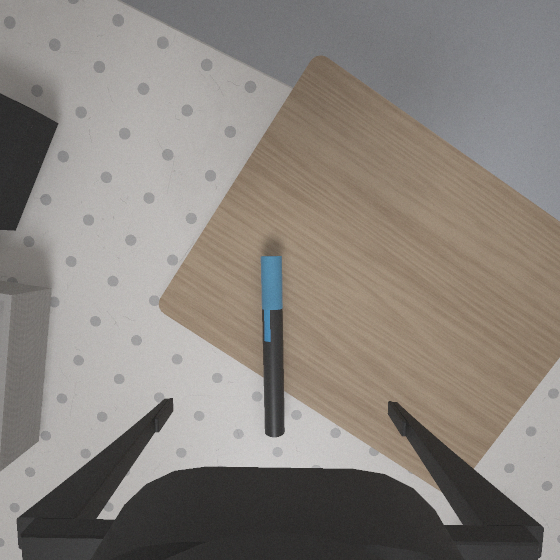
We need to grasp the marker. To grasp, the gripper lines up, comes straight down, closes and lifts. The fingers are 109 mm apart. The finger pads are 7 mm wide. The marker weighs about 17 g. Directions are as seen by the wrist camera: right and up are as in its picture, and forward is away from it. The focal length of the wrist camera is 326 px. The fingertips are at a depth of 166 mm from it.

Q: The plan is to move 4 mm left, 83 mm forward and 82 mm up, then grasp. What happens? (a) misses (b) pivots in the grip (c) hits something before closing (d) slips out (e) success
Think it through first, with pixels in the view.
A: Open fingertips: (204, 256) and (347, 257)
Their height above the table: 6 mm
Way in: clear.
The fingers overlap it by 10 mm from their tips.
Width at the pads: 15 mm
Once gripped, the pads press on it head-on.
Weight: about 17 g
Center of mass: (273, 345), 69 mm horizontally from the middle of where it's gripped
The pads can hold that.
Answer: e

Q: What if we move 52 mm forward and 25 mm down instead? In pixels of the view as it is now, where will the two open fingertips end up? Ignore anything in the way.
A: (198, 412) and (361, 414)

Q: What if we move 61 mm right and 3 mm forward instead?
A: (293, 402) and (503, 405)
